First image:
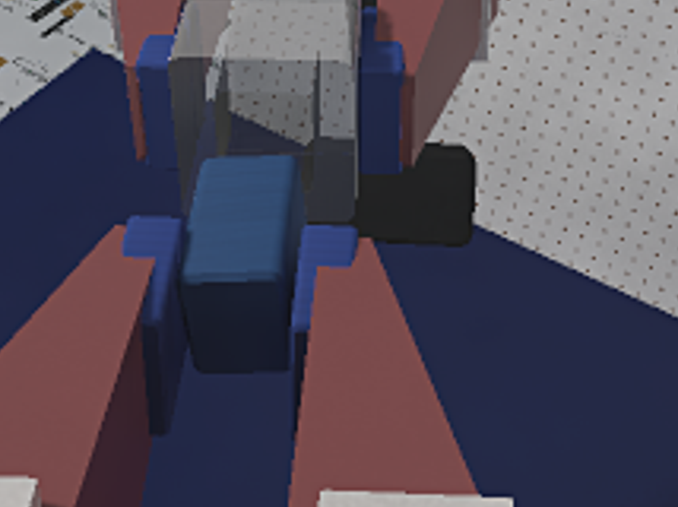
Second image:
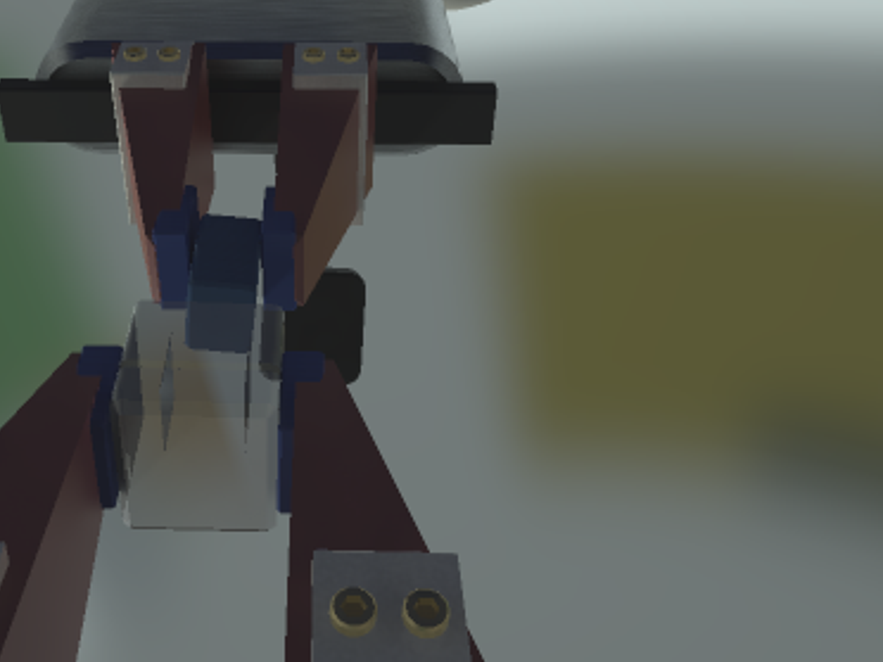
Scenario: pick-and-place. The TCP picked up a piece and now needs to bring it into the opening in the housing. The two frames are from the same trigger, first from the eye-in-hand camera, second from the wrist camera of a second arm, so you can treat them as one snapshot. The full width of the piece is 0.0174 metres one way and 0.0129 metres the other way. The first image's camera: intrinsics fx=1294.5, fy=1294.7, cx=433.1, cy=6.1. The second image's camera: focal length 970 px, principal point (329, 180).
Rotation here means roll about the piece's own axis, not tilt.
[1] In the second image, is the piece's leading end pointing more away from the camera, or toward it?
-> toward
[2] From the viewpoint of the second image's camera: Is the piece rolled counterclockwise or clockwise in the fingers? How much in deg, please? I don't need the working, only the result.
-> clockwise, 7 deg
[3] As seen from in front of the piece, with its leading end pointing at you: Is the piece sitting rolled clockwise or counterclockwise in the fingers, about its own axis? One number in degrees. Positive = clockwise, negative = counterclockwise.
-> 7
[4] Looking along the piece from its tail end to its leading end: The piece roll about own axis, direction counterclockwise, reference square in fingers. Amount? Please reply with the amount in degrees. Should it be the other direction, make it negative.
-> 7
